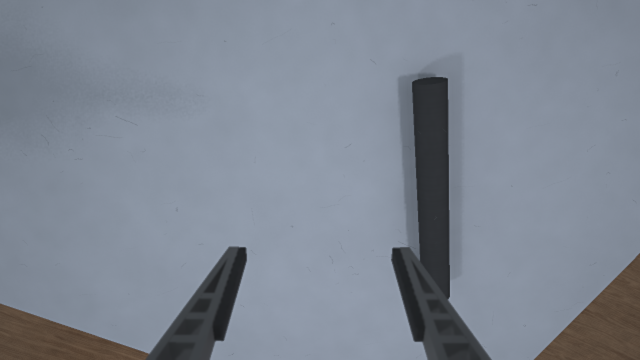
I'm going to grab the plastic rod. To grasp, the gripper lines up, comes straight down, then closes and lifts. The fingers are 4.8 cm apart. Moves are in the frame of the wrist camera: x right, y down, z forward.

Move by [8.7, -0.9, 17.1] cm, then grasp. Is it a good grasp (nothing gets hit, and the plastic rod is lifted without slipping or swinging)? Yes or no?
Yes

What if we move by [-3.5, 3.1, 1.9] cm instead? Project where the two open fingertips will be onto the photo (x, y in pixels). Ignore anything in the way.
[165, 323] and [291, 324]

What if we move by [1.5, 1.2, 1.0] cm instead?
[293, 280] and [427, 281]
